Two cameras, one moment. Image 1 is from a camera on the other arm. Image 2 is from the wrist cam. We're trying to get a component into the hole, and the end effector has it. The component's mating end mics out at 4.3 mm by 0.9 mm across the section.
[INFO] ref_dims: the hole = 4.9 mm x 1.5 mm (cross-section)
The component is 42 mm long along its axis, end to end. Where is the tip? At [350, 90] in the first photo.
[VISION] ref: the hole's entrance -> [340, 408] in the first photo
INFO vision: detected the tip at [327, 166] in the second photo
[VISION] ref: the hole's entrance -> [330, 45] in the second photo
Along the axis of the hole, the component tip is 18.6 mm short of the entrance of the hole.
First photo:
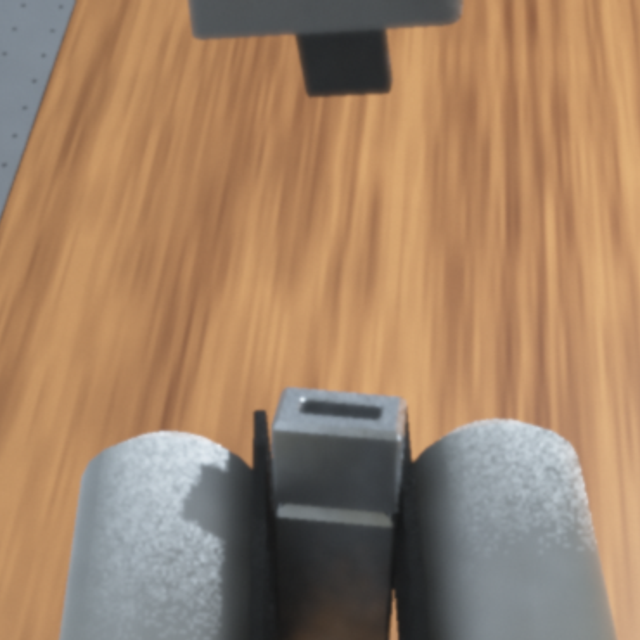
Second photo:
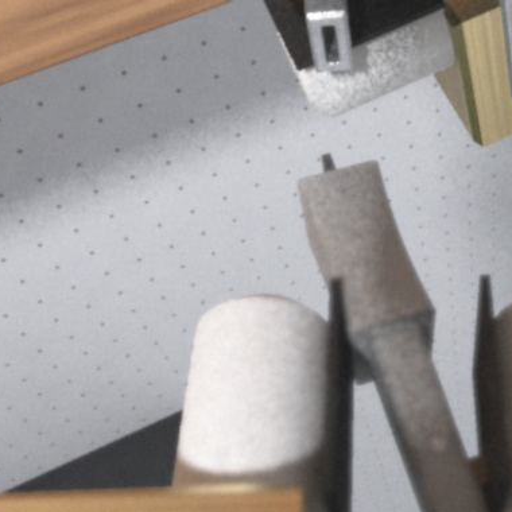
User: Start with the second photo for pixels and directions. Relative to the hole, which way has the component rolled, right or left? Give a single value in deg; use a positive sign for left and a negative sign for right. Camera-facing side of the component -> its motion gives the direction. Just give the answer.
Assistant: -2
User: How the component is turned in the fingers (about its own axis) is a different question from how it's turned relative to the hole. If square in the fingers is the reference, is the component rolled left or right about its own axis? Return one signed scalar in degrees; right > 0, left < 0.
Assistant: 2
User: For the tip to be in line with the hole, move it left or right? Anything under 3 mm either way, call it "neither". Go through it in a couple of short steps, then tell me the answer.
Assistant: Tip at [327, 166], hole at [330, 45]
Gap along the axis ≈ 18.6 mm
Pushed straight in, it lands at [318, 46]
Its miss has a component of 12.1 px left
Scale that way ≈ 8.97 px/mm
Offset = 12.1 / 8.97 = 1.3 mm
=> neither
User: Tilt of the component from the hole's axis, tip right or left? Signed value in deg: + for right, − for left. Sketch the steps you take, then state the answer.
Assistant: Tip at [327, 166]
30 mm back along its center line: [424, 435]
If it were straight, that would be at [346, 433]
The difference has a component of 79.8 px right
At about 11.79 px/mm, that's 79.8 / 11.79 = 6.8 mm
Its back end leans asin(6.8 / 30) = 13° that way, so its tip points left
=> -13
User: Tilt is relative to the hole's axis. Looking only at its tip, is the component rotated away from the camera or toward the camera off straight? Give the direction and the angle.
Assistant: Toward the camera, 7°
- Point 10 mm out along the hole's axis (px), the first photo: [343, 257]
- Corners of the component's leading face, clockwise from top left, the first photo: [309, 87], [393, 83], [391, 93], [306, 97]
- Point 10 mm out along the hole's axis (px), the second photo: [335, 106]
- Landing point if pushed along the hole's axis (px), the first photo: [343, 396]
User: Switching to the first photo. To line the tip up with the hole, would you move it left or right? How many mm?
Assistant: 0.2 mm left
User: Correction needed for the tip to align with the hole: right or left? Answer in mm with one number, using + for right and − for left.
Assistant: -0.2
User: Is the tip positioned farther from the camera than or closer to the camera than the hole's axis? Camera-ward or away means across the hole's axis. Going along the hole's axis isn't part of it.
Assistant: Farther
